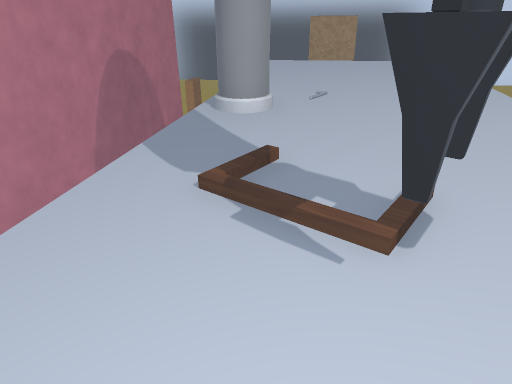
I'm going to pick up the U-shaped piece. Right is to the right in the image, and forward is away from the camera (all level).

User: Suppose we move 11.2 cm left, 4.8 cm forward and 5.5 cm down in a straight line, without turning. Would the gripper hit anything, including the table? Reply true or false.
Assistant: true
